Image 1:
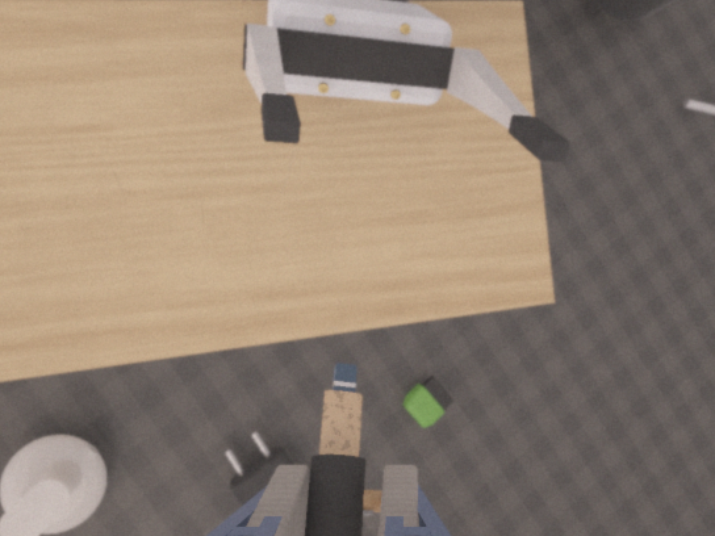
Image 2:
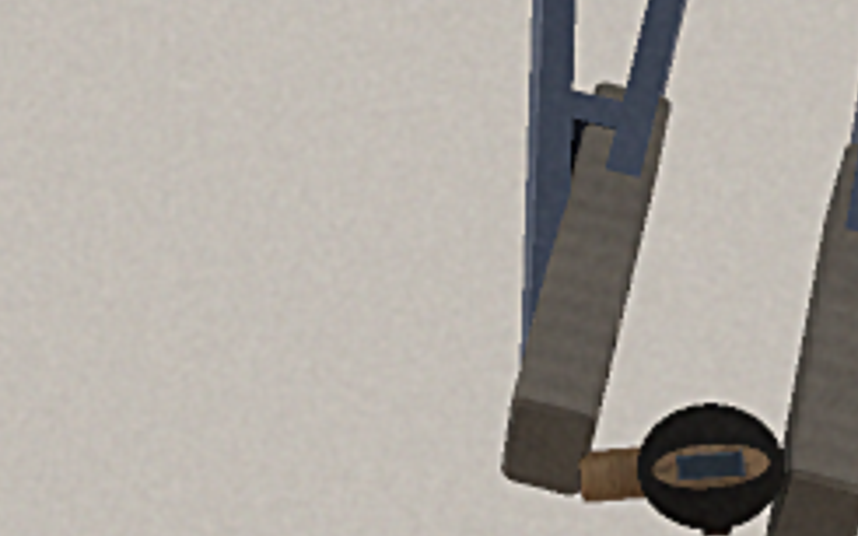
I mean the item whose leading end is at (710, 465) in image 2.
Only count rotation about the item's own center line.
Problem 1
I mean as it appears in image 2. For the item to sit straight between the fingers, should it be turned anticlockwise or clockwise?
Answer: Clockwise
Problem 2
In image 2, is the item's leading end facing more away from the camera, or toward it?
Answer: Toward
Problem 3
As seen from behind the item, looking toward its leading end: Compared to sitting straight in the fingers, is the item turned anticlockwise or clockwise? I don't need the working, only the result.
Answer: Clockwise
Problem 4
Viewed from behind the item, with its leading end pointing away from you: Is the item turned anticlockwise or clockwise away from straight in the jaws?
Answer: Clockwise
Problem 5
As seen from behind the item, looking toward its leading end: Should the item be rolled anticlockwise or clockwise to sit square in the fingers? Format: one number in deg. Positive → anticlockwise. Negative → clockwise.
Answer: 19
